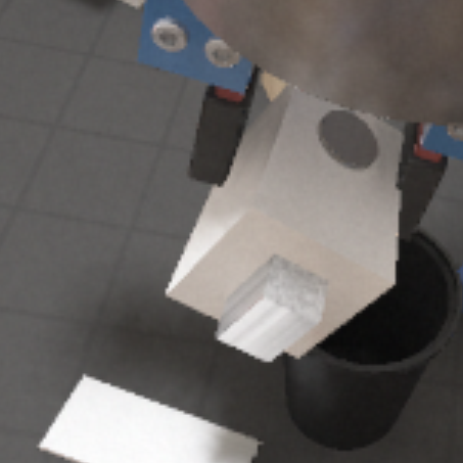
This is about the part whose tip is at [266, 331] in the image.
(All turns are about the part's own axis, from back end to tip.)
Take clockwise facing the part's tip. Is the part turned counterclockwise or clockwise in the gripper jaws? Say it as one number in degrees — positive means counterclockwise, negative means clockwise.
-19
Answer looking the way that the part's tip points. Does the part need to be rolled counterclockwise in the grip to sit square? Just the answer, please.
no
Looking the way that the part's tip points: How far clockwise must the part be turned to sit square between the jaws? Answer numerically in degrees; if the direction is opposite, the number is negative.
+19
